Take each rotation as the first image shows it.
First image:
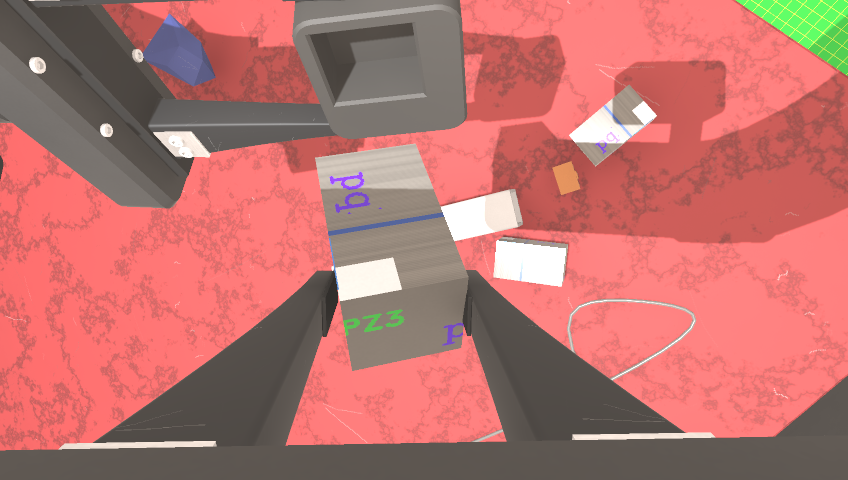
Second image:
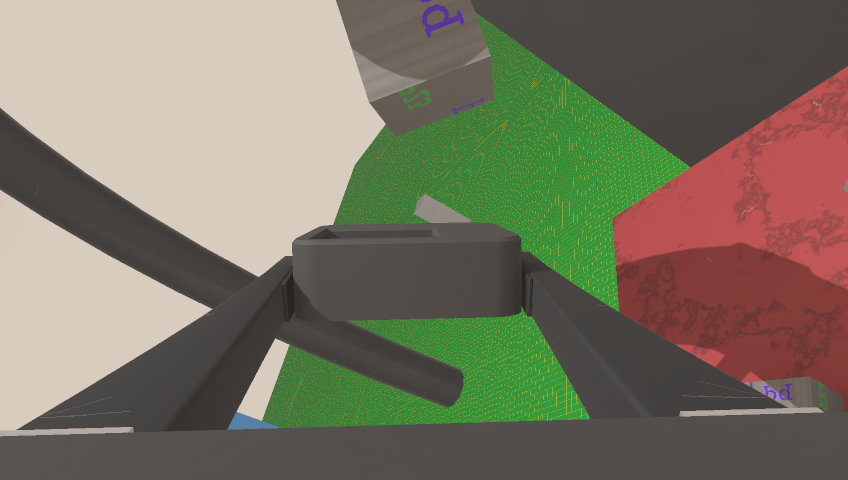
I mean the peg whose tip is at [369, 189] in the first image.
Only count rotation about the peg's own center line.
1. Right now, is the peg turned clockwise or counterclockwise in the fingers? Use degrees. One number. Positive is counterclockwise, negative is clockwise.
2
